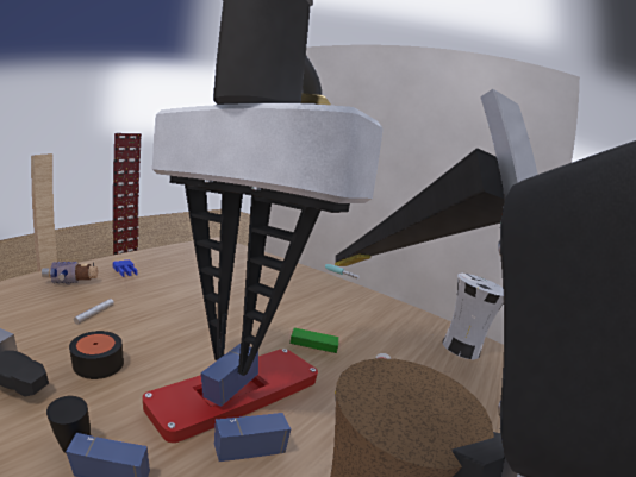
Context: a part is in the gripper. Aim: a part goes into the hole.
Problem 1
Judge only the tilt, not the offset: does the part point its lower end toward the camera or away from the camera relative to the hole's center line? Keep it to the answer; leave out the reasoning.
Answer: Away
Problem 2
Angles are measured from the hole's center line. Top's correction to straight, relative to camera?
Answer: 4° away from the camera.
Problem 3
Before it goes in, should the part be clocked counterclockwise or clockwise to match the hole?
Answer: clockwise
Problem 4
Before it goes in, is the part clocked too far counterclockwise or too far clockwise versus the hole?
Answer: counterclockwise
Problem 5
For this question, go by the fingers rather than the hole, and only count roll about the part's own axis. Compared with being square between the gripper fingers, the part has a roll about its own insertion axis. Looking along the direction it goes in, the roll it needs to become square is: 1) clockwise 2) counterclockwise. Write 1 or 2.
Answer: 1
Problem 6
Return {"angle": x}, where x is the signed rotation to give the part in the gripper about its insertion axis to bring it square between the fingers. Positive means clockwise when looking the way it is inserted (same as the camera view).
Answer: {"angle": 4}
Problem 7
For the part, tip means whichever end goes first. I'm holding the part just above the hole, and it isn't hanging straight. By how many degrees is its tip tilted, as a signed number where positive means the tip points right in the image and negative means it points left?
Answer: 6°
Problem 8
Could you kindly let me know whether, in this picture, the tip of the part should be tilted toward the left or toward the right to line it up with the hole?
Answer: The tip should be tilted toward the left.
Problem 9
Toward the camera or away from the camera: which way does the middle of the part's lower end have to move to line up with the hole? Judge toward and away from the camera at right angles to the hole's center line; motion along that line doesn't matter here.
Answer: Away
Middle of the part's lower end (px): (231, 385)
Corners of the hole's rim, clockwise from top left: (195, 387), (249, 369), (266, 383), (211, 404)
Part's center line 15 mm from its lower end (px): (230, 369)
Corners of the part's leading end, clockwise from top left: (203, 397), (241, 366), (258, 374), (221, 406)
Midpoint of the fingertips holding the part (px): (230, 366)
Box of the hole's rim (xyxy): [195, 369, 266, 404]
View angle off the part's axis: 50°
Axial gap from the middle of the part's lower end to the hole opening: 5.8 mm
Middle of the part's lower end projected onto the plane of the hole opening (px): (231, 391)
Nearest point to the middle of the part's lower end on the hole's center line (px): (232, 379)
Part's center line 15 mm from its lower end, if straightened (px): (233, 368)
